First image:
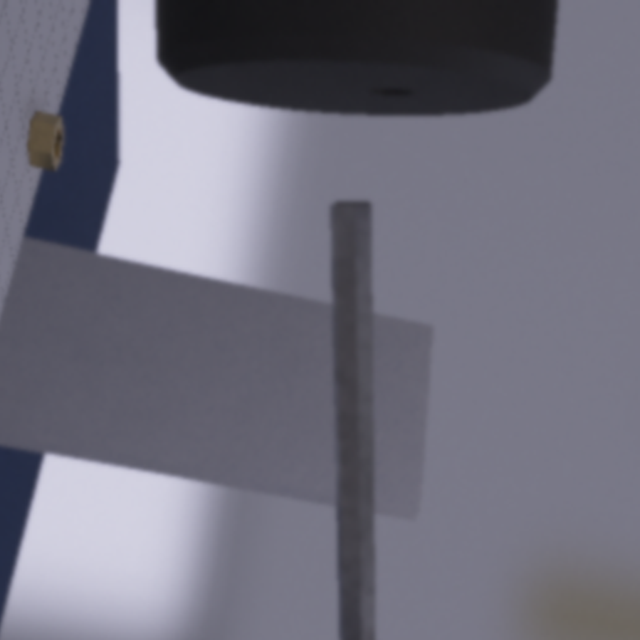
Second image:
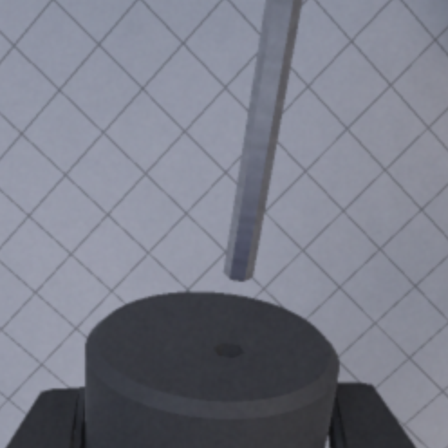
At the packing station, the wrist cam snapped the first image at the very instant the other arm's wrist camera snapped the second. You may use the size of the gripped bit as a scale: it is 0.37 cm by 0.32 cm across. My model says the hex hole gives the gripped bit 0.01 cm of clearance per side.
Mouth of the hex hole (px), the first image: [391, 91]
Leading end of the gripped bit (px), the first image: [350, 202]
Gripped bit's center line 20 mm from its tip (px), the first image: [354, 438]
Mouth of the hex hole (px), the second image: [228, 350]
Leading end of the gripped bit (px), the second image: [237, 276]
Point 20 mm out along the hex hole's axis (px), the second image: [244, 193]
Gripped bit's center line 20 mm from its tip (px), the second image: [265, 111]
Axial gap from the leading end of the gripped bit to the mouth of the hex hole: 9 mm
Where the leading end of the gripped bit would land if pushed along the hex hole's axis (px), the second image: [231, 339]
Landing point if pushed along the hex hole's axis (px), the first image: [354, 88]
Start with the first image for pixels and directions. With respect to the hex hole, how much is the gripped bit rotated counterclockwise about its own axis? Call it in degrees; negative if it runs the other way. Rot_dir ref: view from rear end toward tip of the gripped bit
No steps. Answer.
4
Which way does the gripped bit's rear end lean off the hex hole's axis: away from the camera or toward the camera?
Toward
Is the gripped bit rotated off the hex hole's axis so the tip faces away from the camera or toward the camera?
Away
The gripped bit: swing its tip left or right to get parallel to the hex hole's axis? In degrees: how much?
3° right
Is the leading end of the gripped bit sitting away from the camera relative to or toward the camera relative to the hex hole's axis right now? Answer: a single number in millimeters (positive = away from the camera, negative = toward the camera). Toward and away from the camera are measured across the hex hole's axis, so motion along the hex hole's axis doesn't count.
-1
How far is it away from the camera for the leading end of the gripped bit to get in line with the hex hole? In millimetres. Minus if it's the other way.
1
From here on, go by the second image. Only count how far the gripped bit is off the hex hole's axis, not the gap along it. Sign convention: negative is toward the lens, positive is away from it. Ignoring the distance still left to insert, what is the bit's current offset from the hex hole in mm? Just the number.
3
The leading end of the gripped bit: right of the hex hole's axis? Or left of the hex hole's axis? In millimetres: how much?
0 mm
